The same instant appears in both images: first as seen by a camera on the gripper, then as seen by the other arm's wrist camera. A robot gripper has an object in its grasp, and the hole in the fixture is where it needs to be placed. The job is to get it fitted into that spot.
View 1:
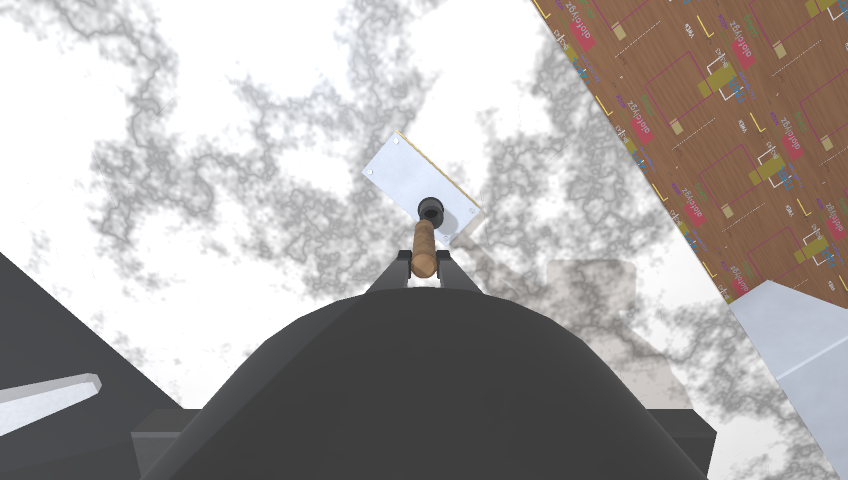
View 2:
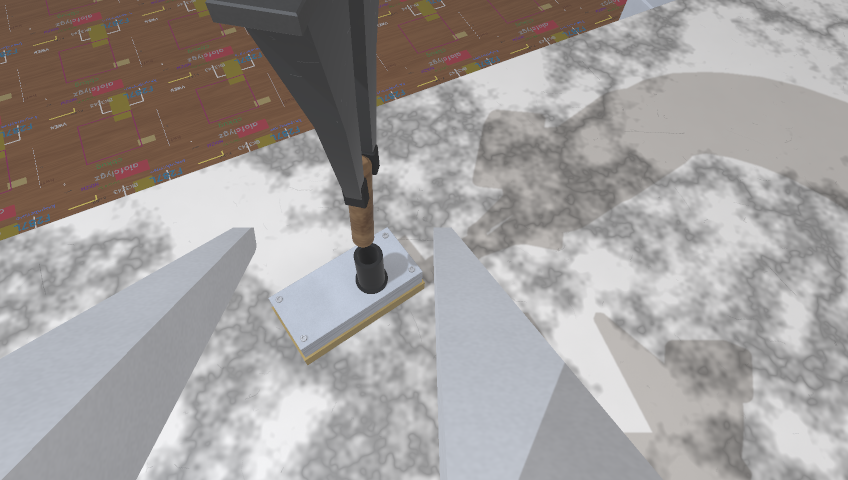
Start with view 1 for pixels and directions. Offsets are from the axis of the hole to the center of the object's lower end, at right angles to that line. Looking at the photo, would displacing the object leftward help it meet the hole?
No
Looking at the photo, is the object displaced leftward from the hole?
Yes
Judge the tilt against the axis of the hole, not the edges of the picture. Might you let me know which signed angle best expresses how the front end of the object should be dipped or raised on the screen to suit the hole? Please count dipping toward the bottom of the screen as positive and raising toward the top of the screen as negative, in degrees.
+3°
